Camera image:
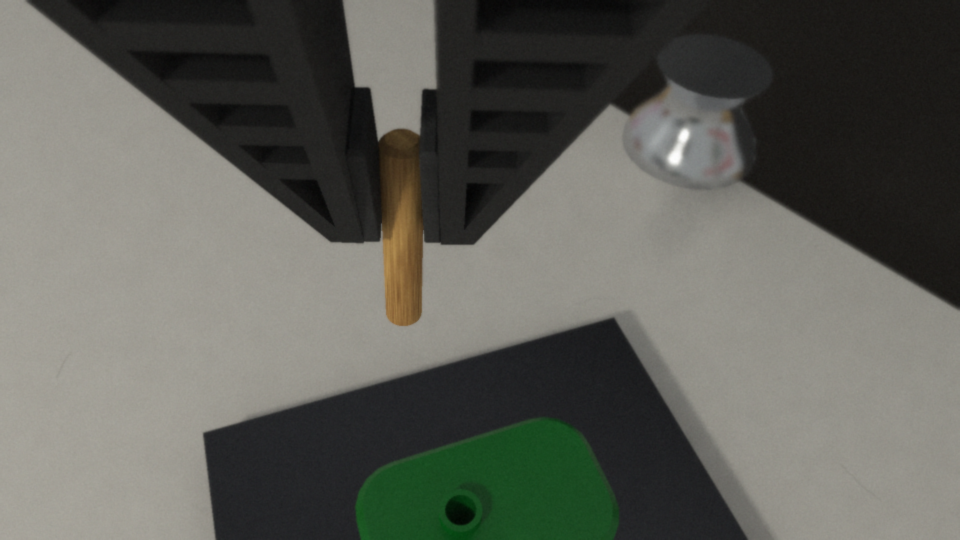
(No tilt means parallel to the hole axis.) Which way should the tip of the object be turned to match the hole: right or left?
Right
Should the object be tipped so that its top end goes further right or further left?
left
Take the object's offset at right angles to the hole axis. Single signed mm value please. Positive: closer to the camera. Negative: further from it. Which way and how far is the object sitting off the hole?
-8.3
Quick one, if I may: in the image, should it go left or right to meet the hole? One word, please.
right
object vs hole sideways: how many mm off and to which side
10.4 mm, left
